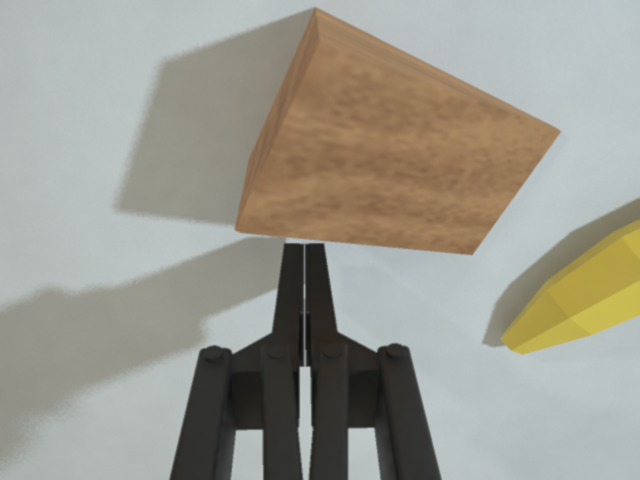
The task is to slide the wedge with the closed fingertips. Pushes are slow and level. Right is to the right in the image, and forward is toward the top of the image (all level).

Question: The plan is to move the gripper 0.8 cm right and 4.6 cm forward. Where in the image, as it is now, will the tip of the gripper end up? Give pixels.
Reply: (329, 135)

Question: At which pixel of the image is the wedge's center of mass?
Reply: (373, 146)

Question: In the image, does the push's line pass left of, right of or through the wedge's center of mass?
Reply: Left of it

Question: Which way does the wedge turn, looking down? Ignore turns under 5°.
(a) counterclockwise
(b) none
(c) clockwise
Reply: c

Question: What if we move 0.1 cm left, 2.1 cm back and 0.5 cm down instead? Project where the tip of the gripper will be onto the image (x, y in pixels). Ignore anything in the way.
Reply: (302, 309)
